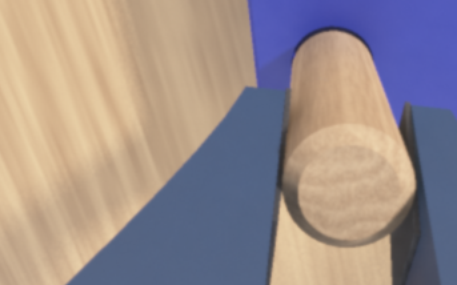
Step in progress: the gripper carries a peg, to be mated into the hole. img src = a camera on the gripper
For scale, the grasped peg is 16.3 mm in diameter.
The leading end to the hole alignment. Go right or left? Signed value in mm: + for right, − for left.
0
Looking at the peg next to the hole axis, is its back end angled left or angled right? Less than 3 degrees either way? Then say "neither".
neither
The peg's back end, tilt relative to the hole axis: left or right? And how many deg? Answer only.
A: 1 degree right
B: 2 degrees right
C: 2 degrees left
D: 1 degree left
B
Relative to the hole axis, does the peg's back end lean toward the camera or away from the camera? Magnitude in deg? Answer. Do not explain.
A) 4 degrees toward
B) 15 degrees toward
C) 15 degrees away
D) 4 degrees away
B
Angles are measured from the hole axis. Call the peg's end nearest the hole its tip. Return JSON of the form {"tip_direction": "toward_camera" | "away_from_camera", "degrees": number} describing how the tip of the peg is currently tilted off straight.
{"tip_direction": "away_from_camera", "degrees": 15}
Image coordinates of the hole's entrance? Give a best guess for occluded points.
(332, 64)
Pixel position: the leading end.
(332, 69)
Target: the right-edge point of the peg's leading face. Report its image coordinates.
(362, 69)
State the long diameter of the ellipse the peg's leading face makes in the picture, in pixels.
61 px
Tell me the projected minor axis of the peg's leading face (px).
59 px
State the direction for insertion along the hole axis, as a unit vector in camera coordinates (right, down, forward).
[0.03, -0.52, 0.86]
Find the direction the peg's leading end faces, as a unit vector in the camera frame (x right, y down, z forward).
[0.01, -0.28, 0.96]
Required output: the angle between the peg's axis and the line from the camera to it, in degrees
13 degrees
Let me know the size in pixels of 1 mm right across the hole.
4.9
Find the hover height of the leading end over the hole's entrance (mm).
3 mm
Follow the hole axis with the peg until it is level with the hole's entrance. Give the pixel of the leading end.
(332, 63)
